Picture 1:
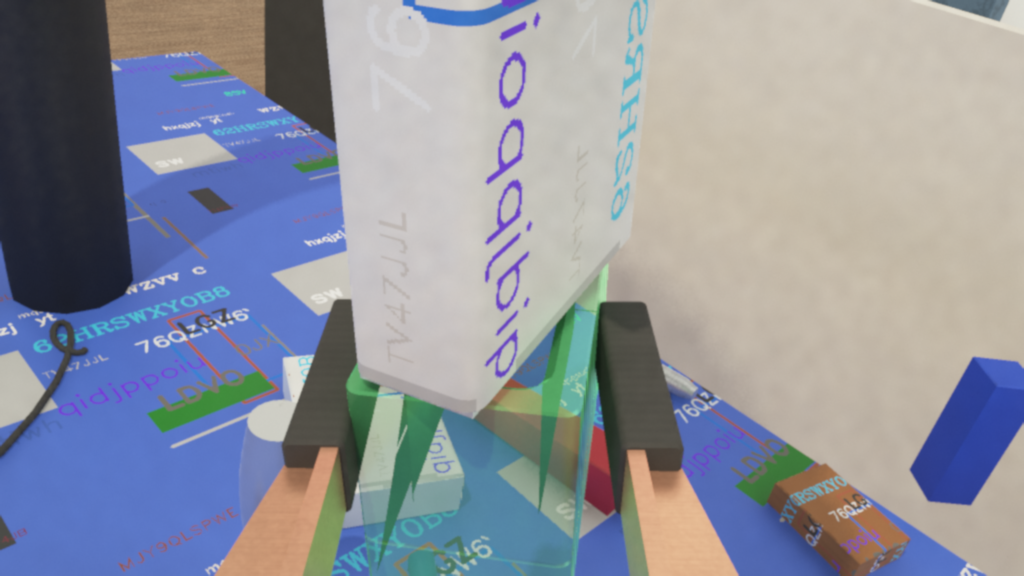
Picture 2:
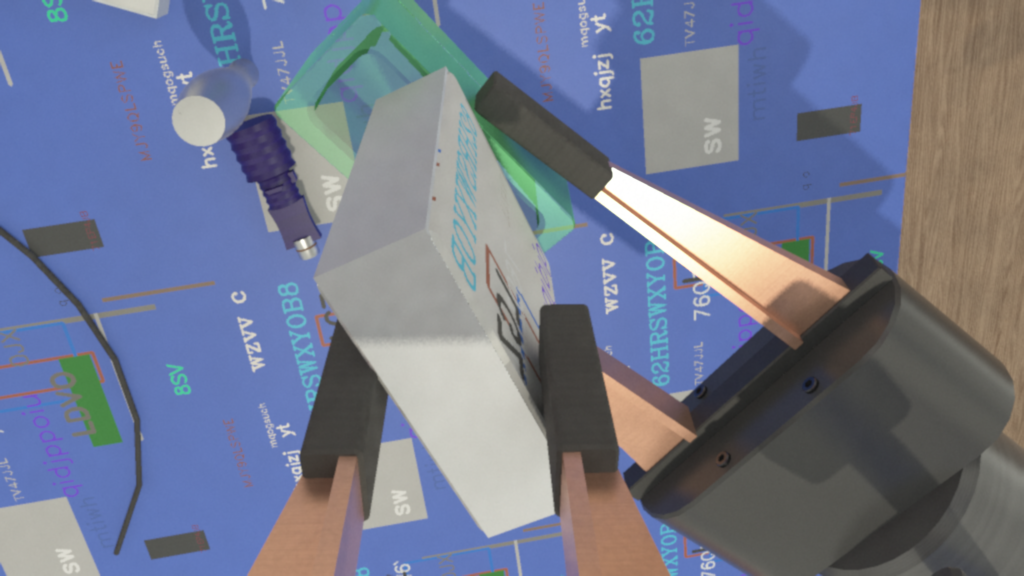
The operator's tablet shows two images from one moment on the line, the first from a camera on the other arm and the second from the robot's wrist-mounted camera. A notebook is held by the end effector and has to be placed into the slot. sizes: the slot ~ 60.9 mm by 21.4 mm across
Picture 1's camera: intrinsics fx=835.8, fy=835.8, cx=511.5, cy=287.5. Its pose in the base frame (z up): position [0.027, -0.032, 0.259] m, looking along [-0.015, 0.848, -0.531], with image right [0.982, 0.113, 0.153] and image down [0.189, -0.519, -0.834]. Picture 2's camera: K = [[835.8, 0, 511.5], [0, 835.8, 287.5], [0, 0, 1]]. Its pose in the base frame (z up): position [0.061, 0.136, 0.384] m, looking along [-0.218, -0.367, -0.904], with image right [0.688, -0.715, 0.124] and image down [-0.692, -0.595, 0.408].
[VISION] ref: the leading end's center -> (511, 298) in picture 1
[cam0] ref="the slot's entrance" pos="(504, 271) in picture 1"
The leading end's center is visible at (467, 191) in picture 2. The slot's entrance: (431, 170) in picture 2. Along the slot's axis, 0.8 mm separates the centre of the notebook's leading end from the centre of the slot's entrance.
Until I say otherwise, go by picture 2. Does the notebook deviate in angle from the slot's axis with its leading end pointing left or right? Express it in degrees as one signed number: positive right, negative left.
-1

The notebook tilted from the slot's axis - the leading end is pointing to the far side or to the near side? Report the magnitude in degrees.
1° to the far side

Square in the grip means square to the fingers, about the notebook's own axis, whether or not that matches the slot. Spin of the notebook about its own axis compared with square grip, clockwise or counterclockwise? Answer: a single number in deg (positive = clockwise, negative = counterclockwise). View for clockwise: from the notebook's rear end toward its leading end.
-25

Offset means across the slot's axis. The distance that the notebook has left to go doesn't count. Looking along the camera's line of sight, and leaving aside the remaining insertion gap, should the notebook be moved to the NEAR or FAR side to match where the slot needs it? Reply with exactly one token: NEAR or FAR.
NEAR

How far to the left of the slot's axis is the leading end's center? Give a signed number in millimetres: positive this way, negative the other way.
-9.6

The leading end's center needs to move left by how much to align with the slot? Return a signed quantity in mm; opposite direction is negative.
9.6

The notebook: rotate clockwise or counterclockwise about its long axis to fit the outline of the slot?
counterclockwise

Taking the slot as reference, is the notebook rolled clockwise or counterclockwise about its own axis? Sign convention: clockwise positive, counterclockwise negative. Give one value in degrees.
18

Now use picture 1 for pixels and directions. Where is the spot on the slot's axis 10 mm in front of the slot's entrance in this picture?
(504, 219)

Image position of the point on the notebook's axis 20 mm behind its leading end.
(514, 186)

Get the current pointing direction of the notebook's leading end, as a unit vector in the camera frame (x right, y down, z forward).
[-0.02, 0.85, 0.53]

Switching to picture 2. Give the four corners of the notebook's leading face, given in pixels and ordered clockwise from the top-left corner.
(377, 101), (446, 68), (548, 270), (486, 296)

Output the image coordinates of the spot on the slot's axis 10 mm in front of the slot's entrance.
(428, 186)

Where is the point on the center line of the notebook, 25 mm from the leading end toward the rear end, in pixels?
(466, 235)

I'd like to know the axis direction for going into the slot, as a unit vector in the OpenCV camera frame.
[-0.02, -0.51, 0.86]

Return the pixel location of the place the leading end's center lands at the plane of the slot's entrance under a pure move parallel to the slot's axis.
(467, 189)

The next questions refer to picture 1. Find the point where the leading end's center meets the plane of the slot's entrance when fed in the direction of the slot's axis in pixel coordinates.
(511, 302)

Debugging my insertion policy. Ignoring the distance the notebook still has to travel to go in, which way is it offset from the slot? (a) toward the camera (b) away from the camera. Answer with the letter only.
a

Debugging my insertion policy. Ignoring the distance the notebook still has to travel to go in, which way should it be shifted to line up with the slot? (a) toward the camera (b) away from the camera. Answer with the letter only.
b
